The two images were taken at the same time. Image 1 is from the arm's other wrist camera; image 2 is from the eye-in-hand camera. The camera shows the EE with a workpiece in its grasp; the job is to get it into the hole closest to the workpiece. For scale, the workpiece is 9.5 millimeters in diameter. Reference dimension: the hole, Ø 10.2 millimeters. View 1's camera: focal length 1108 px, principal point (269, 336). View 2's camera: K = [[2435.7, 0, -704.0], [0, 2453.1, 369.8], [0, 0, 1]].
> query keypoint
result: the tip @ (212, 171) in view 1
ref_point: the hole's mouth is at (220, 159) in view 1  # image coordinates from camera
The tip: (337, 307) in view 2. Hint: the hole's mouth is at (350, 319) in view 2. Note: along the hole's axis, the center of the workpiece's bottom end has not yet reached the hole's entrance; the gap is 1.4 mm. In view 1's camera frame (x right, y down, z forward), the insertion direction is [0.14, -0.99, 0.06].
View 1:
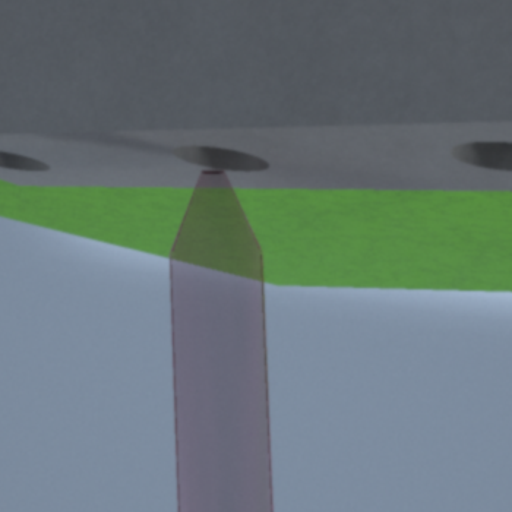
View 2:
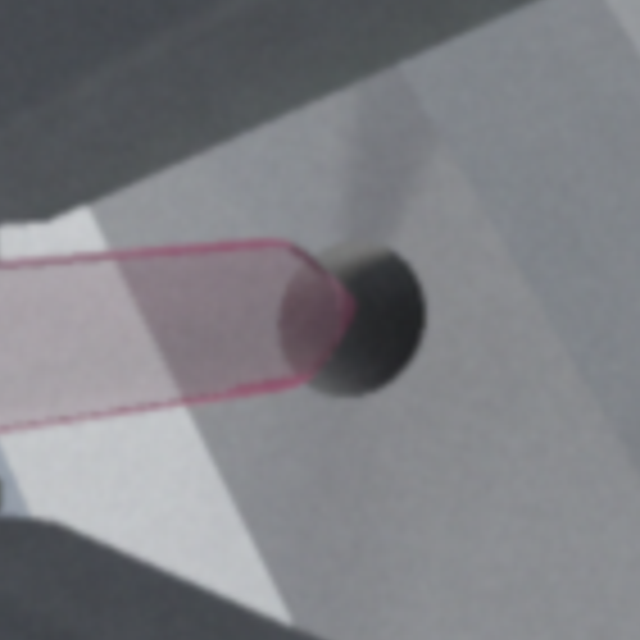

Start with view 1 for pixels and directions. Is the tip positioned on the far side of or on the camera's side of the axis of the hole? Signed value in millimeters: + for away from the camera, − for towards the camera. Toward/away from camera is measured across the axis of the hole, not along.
0
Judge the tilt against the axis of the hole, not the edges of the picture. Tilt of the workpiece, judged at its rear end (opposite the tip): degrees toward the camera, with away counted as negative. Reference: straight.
3°
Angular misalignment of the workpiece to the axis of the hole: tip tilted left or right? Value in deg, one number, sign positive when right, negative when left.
-10
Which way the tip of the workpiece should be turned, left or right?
It should be turned to the right.
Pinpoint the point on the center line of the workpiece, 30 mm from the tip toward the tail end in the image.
(223, 464)
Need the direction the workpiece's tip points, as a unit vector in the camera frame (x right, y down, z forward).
[-0.04, -0.99, 0.10]
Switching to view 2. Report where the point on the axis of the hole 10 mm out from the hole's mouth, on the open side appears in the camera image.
(261, 300)
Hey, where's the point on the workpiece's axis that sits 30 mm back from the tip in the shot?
(62, 339)
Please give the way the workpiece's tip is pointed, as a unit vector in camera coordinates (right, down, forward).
[0.78, -0.08, 0.62]
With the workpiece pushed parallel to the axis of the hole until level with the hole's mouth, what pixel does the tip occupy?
(349, 309)
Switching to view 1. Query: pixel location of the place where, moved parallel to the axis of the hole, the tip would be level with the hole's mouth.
(214, 158)
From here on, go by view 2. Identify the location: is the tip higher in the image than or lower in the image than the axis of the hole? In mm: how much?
higher, 1 mm
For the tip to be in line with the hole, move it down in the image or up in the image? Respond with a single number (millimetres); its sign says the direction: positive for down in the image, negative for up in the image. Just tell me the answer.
1
